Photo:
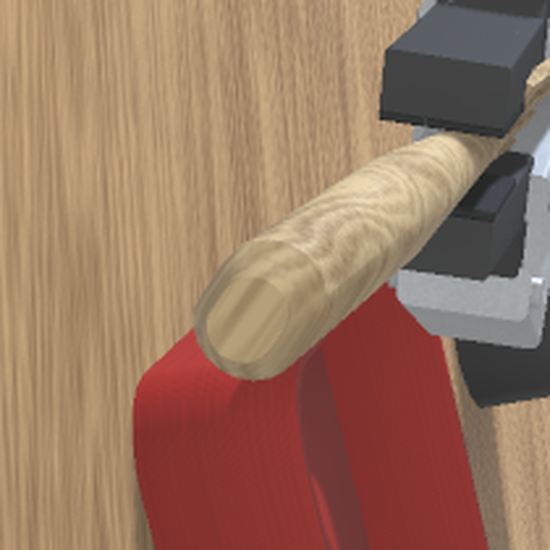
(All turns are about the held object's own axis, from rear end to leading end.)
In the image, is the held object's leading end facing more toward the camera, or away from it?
toward

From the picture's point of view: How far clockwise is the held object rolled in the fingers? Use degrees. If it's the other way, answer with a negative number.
28

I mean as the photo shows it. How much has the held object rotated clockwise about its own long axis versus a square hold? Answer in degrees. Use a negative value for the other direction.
28
